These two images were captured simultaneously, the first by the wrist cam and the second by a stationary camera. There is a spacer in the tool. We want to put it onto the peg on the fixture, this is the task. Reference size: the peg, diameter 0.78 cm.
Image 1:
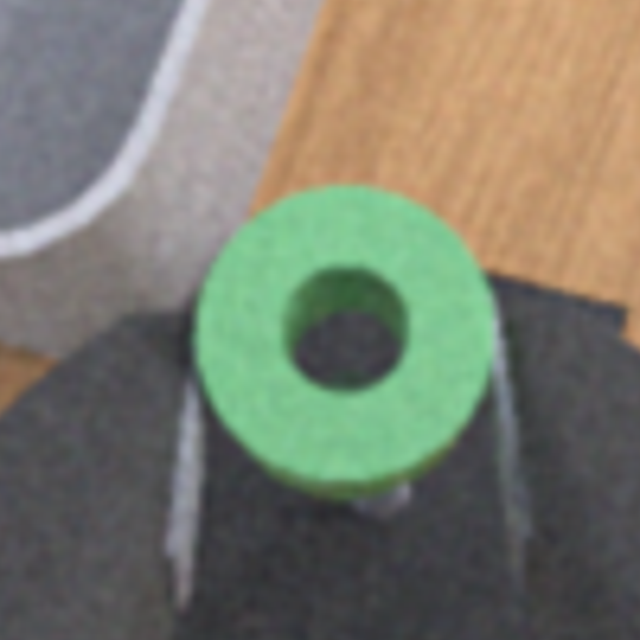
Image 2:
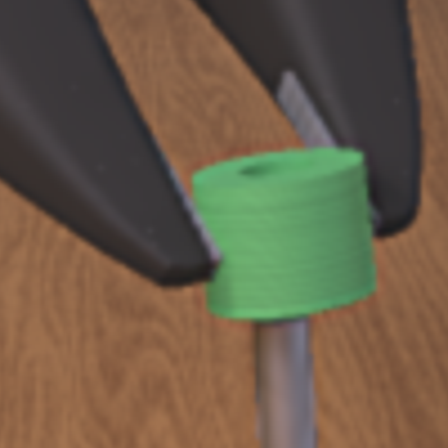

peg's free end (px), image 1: (352, 413)
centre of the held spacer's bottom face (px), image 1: (348, 366)
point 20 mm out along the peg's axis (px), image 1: (337, 372)
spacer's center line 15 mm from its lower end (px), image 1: (346, 335)
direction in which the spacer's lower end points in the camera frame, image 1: [-0.01, 0.32, 0.95]
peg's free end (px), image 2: (280, 317)
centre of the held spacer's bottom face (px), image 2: (292, 298)
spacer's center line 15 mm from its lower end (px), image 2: (280, 189)
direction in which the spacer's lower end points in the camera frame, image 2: [0.09, 0.99, 0.13]
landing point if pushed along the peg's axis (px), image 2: (294, 321)
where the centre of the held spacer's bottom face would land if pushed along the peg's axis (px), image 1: (350, 372)
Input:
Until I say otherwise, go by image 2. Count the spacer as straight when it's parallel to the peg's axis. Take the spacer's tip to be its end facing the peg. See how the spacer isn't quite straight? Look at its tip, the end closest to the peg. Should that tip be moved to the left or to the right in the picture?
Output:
Left
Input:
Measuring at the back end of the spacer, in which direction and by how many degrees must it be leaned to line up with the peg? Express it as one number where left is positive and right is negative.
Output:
-3°
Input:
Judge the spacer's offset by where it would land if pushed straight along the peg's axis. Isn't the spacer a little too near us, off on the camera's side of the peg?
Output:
Yes
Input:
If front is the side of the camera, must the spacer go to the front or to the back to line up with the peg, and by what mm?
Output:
To the back, 3.1 mm.
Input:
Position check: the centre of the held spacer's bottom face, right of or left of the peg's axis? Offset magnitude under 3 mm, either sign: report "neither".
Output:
neither
